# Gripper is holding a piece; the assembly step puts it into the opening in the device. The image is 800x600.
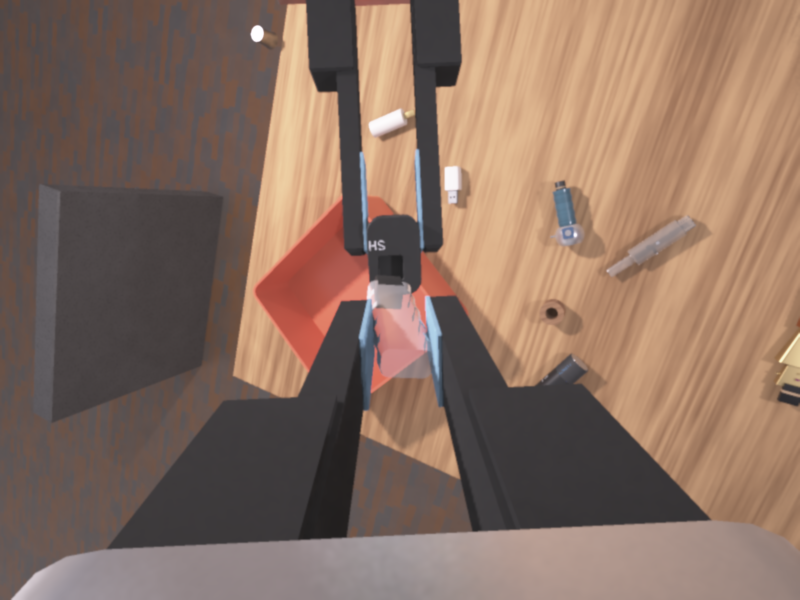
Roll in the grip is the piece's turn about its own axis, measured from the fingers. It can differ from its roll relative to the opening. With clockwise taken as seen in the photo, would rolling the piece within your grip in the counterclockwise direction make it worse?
No

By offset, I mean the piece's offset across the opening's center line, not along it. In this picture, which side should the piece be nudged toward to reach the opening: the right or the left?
It should be nudged toward the right.

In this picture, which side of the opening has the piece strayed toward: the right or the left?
It has strayed toward the left.

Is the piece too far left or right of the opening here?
left

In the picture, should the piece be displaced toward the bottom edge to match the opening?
No

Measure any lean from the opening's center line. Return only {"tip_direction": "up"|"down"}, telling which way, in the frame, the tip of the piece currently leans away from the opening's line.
{"tip_direction": "up"}

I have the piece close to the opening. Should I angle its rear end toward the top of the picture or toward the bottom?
Top

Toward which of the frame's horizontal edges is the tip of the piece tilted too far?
Toward the top edge

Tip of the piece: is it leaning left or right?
Left.

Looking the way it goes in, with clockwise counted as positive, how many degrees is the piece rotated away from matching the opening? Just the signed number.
+8.2

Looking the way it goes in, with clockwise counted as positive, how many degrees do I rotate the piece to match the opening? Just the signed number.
-8.2
